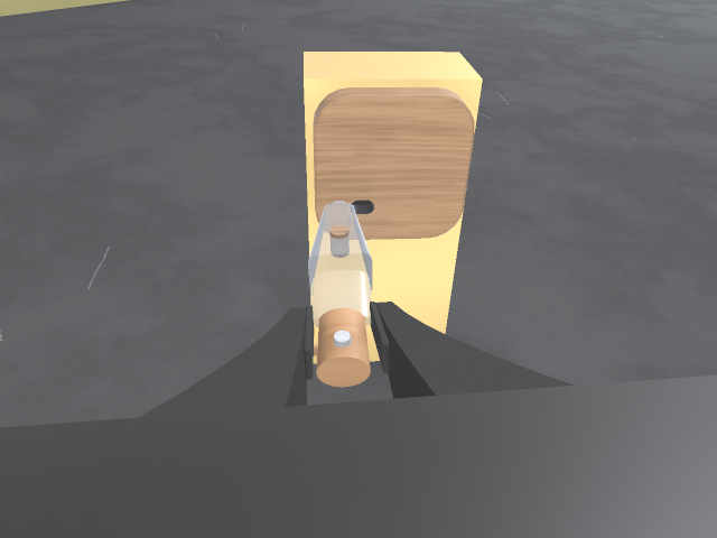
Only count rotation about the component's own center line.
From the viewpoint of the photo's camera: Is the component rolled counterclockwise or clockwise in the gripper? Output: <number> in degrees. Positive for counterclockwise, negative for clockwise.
0.0
